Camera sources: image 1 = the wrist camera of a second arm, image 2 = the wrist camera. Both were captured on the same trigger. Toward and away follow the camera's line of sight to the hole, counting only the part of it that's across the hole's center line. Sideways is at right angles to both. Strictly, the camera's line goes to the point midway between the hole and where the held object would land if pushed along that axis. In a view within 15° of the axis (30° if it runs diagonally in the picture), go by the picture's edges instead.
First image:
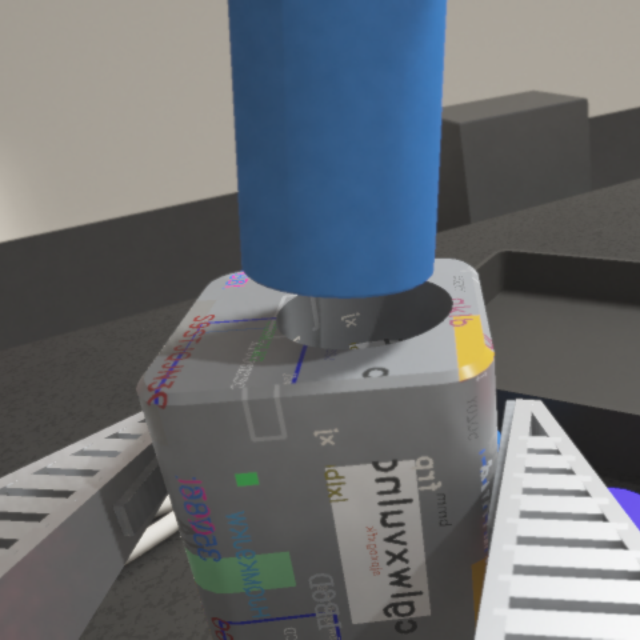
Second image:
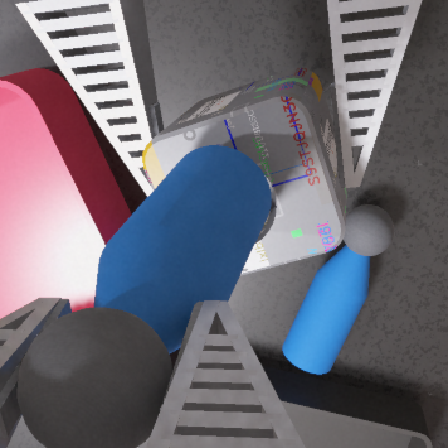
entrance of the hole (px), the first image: [366, 308]
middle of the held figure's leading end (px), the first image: [340, 269]
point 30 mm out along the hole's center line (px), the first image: [339, 93]
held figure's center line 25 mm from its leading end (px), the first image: [340, 70]
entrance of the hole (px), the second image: [226, 204]
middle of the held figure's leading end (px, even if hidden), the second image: [221, 193]
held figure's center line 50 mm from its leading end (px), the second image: [142, 313]
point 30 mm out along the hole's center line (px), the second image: [201, 251]
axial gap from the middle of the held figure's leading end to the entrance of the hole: 8.3 mm
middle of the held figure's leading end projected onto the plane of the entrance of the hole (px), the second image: [227, 183]
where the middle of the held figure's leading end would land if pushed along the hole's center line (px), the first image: [348, 324]

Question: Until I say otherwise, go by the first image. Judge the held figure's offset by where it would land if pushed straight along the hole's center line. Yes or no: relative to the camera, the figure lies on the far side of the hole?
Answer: No

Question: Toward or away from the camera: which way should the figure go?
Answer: Away from the camera

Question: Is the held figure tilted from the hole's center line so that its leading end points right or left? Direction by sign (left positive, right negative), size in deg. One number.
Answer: 7

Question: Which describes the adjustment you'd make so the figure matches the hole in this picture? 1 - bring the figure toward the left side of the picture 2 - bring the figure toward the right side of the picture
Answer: 2

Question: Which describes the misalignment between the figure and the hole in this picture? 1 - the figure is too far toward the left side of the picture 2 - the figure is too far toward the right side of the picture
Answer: 1

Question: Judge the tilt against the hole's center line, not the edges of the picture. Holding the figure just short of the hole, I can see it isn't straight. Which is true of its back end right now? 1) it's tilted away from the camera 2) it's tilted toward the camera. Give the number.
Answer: 1

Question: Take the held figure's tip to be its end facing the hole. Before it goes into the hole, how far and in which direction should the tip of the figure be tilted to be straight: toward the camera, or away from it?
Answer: 4° away from the camera

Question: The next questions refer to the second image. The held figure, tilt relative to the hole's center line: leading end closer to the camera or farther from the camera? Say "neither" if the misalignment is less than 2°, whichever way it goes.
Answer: closer

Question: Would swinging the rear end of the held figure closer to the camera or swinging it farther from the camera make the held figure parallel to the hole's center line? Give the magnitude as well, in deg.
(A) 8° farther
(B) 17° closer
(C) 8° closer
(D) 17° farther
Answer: C

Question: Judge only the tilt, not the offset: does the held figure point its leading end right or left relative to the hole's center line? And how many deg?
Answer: right, 1°
